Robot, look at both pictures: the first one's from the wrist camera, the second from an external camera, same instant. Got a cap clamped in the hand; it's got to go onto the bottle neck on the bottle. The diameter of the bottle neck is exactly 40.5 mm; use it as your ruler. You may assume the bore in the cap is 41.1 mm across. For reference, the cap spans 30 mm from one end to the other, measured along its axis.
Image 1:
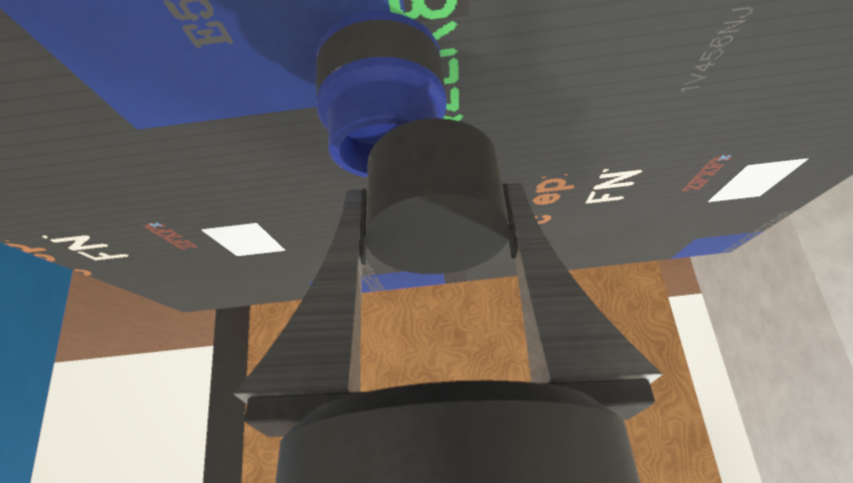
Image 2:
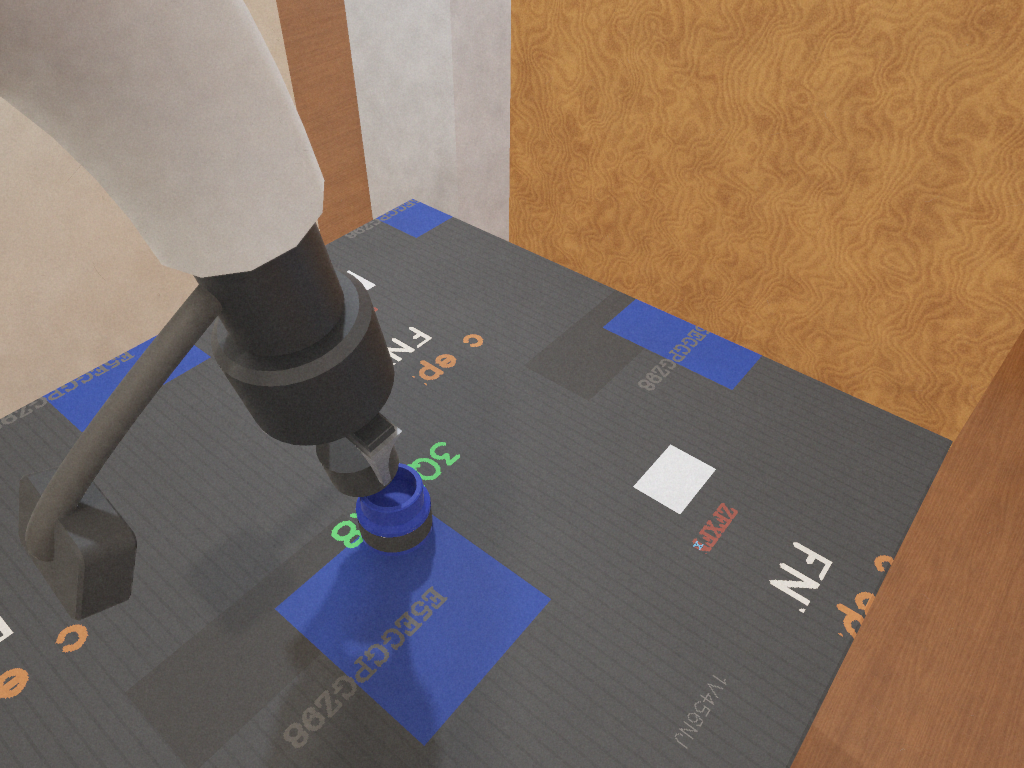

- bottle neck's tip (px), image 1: (385,151)
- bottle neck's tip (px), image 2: (390,486)
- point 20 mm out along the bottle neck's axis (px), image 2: (387,465)
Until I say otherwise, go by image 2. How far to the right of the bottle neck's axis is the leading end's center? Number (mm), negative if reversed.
-13.8
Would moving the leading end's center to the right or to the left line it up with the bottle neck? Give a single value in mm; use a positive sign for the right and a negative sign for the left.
13.8
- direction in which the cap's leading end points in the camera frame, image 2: [0.09, 0.60, 0.79]
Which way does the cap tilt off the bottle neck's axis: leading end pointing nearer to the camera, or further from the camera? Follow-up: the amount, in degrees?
further, 8.3°
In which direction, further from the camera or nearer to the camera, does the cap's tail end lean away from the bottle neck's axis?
nearer
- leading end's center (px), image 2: (364,466)
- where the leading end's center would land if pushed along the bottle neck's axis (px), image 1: (429,138)
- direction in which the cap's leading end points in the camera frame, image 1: [-0.04, -0.84, 0.54]
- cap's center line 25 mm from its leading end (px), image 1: (436,227)
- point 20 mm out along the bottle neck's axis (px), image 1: (389,200)
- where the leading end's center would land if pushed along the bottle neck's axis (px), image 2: (366,478)
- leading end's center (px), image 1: (432,166)
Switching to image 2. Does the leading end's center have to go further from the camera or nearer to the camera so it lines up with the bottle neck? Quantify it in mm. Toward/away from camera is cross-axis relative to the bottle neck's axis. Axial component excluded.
nearer, 10.3 mm
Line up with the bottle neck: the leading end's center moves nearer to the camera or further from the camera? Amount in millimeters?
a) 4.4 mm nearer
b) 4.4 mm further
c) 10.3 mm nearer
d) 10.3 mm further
c
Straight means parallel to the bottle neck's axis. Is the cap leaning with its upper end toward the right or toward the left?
Its upper end is leaning toward the left.
